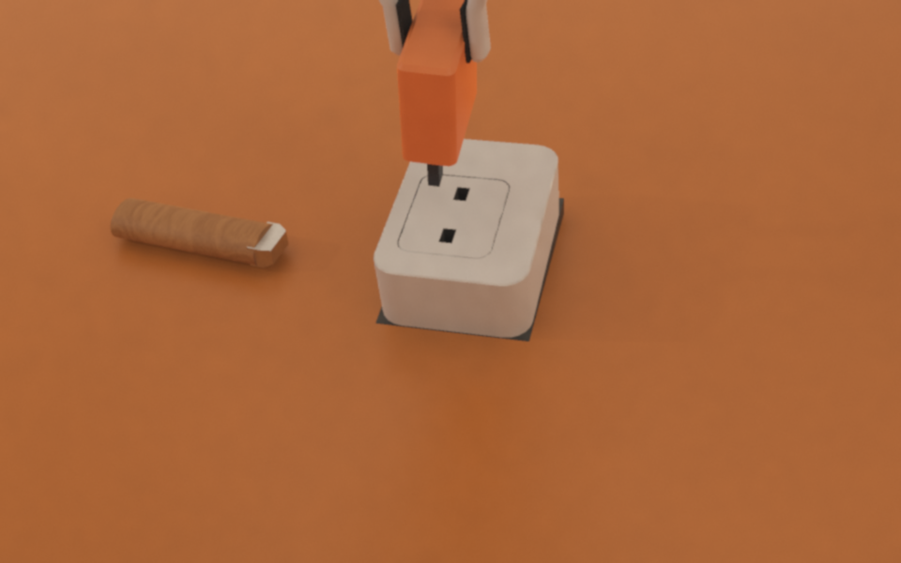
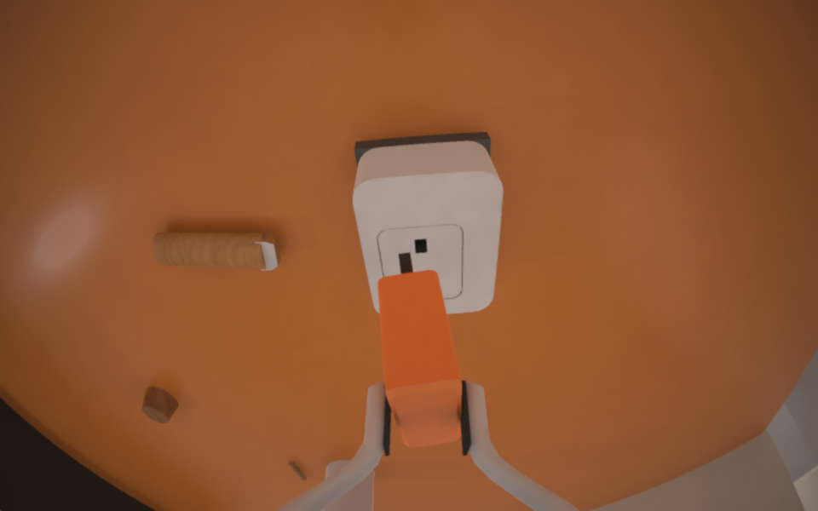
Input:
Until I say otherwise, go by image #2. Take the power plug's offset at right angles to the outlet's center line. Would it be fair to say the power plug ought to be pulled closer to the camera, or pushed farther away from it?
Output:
pushed
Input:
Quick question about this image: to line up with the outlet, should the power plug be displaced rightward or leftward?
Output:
It should be displaced rightward.
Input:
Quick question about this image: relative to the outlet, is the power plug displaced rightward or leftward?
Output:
It's displaced leftward.
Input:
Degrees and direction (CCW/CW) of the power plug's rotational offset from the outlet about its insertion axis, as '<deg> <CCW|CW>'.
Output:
2 CCW
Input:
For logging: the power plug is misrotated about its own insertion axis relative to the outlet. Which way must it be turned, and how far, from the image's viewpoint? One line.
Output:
clockwise 2 degrees
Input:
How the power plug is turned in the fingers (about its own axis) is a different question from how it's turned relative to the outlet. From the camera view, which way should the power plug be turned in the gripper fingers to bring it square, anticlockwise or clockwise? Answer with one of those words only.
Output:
clockwise
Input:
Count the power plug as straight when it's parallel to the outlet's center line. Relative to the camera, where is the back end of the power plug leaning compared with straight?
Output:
Away from the camera
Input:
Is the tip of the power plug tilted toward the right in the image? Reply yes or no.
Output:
no
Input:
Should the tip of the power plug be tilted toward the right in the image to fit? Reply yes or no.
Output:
yes
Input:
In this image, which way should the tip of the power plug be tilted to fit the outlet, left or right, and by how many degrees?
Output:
Right, 4 degrees
